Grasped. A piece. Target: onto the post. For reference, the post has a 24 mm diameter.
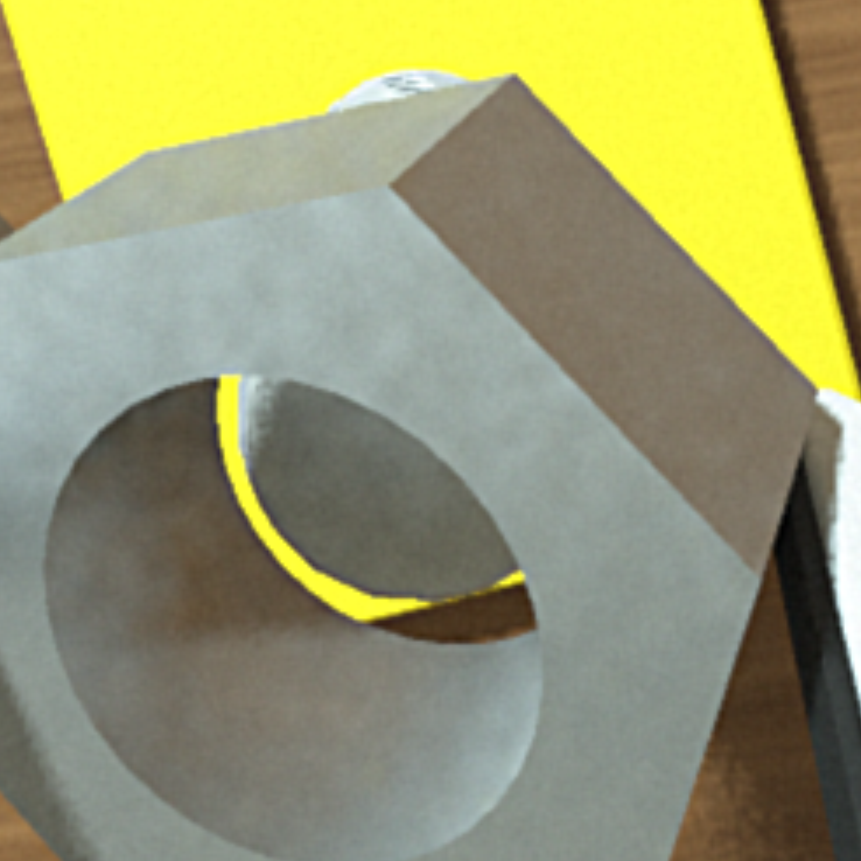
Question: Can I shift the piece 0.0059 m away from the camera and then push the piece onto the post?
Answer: Not yet. Swing the piece's back end 18° right and 5° toward the camera, pivoting on its leading end. Then make that move, and push it straight on.
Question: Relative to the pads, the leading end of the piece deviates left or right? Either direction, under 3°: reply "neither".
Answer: Right
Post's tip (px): [417, 436]
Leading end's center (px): [421, 442]
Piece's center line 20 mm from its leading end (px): [285, 623]
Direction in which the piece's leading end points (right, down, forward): [0.34, -0.22, 0.91]
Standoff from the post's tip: 0.0165 m
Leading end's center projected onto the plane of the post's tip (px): [421, 348]
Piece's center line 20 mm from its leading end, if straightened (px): [420, 603]
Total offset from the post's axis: 0.0059 m
